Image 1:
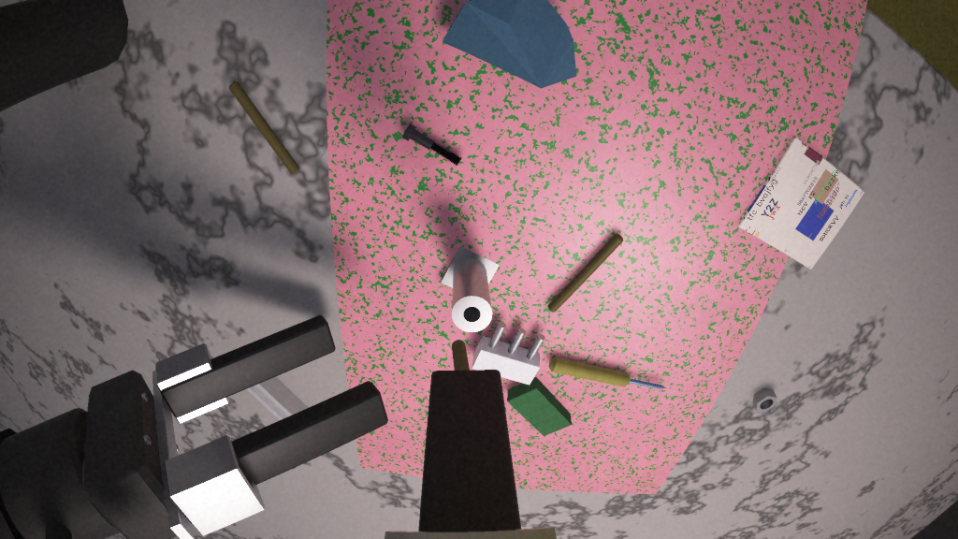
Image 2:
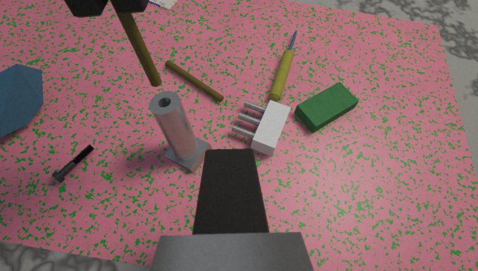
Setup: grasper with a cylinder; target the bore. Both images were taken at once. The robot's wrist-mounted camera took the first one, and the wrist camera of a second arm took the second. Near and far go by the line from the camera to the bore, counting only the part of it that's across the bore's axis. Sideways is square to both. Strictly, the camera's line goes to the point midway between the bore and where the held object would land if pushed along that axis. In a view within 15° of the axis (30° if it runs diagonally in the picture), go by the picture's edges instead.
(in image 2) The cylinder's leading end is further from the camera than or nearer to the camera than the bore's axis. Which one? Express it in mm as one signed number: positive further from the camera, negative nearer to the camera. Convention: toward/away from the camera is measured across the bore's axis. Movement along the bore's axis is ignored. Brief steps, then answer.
Image 2: tip at (157, 84), bore at (164, 102)
Image 1: tip at (458, 345), bore at (472, 314)
Let g be the gap along the axis, d the offset away from image 2's camera, and s the offset to the right in image 2
s ≈ 0.6 mm
In image 2 it looks 9.8 mm out along the axis: 0.73 g + 0.68 d = 9.8
In image 1 it looks -6.2 mm across the axis (right is positive): 0.89 d + 0.45 s = -6.2
Solving: g = 20.2 mm, d = -7.3 mm
Answer: -7.3

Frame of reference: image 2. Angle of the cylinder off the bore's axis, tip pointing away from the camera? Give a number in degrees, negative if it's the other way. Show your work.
If it were straight, the cylinder would be seen about 50° from end-on
It's seen about 55° from end-on
Its rear end leans 55 - 50 = 5° further from the camera, so its tip points nearer to the camera
Answer: -5
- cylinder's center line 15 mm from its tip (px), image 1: (460, 363)
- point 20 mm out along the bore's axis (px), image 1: (473, 336)
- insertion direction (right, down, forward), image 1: [-0.04, -0.36, 0.93]
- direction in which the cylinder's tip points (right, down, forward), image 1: [-0.10, -0.32, 0.94]
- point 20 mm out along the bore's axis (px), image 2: (152, 76)
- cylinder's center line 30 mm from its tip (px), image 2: (132, 31)
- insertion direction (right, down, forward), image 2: [0.12, 0.59, 0.80]
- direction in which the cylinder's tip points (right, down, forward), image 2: [0.16, 0.64, 0.75]
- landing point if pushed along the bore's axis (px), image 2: (169, 110)
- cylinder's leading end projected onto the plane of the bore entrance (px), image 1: (458, 322)

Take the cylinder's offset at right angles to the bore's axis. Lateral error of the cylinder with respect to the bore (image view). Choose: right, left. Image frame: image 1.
Left

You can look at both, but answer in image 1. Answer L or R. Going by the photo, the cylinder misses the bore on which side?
L

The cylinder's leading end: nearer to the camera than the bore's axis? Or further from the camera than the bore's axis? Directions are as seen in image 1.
further

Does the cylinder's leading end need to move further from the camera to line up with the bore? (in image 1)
no
